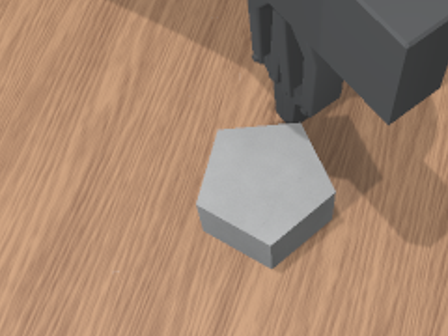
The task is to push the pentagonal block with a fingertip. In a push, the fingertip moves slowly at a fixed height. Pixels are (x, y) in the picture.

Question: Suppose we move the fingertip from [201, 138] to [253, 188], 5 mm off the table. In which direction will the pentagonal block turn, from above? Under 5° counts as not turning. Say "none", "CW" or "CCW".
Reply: none
